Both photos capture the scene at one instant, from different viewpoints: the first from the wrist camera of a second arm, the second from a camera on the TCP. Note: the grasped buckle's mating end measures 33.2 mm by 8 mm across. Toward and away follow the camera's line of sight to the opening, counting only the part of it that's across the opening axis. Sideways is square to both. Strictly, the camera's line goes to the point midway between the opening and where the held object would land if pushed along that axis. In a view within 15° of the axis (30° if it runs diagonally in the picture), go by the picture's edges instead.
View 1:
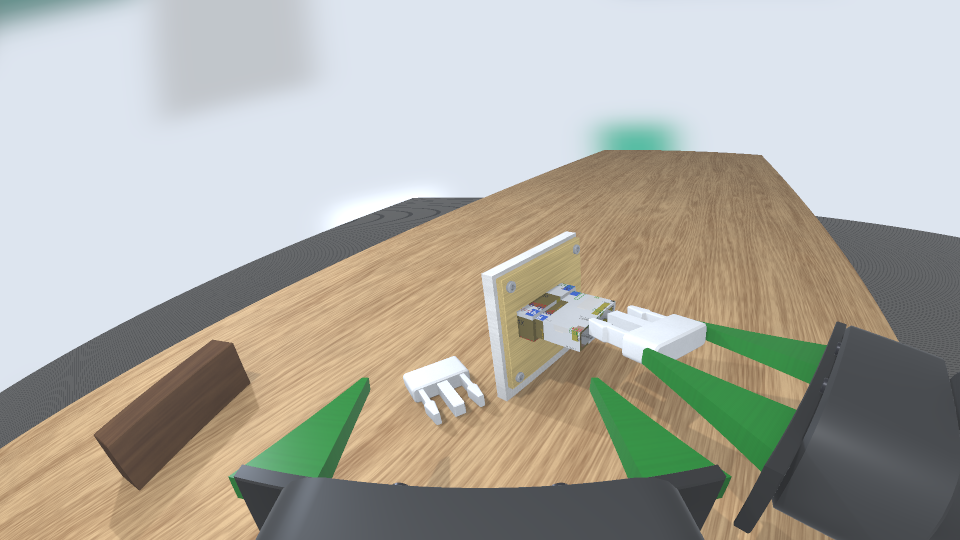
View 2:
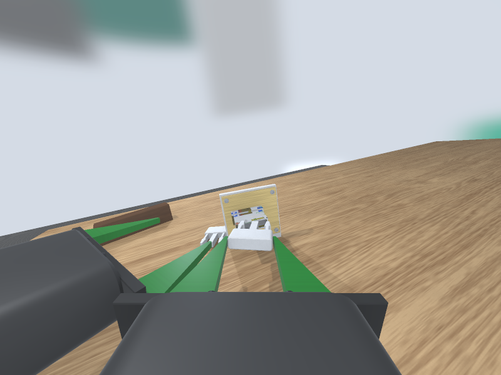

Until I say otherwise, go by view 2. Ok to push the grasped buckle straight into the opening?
No. Tilt the grasped buckle's back end 15° right and 12° farther from the camera, pivoting on its leading end. Turn it 7° counterclockwise, as seen from its back end. Move the grasped buckle 3.4 mm left and 3.0 mm farther from the camera. Then slide it straight in.

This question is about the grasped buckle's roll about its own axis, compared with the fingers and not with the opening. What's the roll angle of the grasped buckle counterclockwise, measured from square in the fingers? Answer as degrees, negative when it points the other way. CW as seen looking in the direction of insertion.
1

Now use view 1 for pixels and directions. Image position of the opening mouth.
[598, 325]

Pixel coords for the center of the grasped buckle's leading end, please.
[611, 319]

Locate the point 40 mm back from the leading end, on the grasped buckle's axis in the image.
[674, 342]

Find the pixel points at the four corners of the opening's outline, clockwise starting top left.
[581, 333], [614, 304], [613, 318], [581, 348]

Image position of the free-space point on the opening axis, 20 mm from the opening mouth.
[634, 335]

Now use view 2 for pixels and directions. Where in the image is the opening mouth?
[252, 225]

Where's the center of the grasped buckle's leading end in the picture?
[255, 224]

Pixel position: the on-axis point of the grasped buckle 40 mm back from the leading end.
[250, 241]

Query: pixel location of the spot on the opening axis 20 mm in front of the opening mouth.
[256, 234]

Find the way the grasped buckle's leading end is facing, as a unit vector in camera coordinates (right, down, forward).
[0.14, -0.15, 0.98]

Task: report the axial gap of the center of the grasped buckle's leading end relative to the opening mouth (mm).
5.8 mm

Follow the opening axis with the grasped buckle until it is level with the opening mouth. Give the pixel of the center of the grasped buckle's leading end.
[254, 222]

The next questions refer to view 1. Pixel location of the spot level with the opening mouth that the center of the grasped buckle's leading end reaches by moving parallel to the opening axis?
[601, 316]
